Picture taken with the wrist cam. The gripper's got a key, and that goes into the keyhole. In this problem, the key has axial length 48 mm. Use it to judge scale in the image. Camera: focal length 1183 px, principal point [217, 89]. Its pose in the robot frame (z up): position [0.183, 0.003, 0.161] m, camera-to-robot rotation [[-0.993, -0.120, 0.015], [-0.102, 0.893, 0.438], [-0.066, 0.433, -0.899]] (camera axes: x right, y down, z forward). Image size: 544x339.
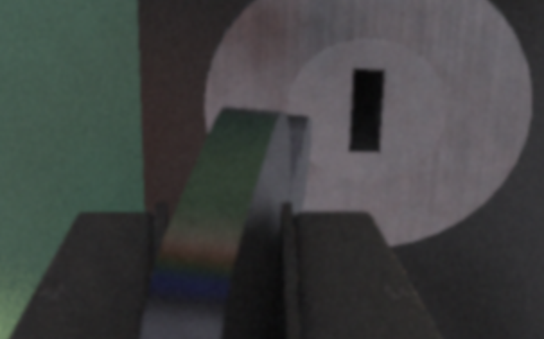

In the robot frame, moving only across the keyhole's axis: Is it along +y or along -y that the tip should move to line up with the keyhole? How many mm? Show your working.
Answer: Move right ≈ 5.9 mm, along [-0.98, -0.19, 0.00]
Move to the far side ≈ 2.0 mm, along [-0.19, 0.98, 0.00]
y: 5.9 × -0.19 + 2.0 × 0.98 = 0.8 mm
Final answer: 0.8 mm +y
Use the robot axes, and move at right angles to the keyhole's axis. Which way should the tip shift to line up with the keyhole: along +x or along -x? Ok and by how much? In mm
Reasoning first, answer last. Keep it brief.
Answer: Move right ≈ 5.9 mm, along [-0.98, -0.19, 0.00]
Move to the far side ≈ 2.0 mm, along [-0.19, 0.98, 0.00]
x: 5.9 × -0.98 + 2.0 × -0.19 = -6.2 mm
Final answer: 6.2 mm -x
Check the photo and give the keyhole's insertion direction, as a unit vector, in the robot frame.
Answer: [0.00, 0.00, -1.00]
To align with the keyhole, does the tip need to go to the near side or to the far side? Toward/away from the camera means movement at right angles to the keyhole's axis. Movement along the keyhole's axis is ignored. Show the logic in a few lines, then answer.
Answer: Tip at [296, 132], keyhole at [366, 111]
Gap along the axis ≈ 7.3 mm
Pushed straight in, it lands at [297, 93]
Its miss has a component of 20.8 px to the near side
Scale that way ≈ 10.37 px/mm
Offset = 20.8 / 10.37 = 2.0 mm
Final answer: Far side
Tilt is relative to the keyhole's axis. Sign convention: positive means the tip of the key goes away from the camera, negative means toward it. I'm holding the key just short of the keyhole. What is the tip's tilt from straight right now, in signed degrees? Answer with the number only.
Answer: 2
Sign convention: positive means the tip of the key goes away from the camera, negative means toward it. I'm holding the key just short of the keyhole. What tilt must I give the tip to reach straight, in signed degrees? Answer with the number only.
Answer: -2
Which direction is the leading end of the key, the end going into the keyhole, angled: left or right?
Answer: right
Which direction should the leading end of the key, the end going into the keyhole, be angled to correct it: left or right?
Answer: left
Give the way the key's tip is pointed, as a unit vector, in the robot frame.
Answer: [-0.12, 0.02, -0.99]
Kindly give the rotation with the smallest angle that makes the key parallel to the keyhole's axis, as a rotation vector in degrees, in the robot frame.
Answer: [-1, -7, 0]
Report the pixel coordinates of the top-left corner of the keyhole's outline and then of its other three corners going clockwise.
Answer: [352, 67], [385, 68], [380, 152], [348, 151]
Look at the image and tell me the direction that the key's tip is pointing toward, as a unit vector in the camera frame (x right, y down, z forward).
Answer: [0.18, -0.40, 0.90]
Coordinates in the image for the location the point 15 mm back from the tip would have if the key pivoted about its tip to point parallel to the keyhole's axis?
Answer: [295, 233]
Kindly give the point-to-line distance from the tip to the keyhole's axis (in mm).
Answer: 6.2
